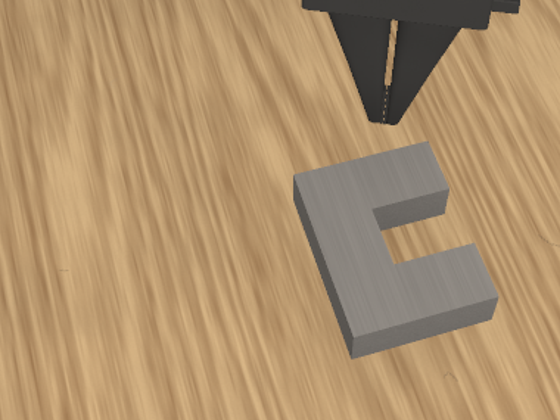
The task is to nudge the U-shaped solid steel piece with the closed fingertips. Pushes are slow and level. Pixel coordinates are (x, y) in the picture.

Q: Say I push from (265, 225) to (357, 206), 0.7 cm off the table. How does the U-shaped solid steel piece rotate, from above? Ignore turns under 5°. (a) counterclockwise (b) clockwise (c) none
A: b
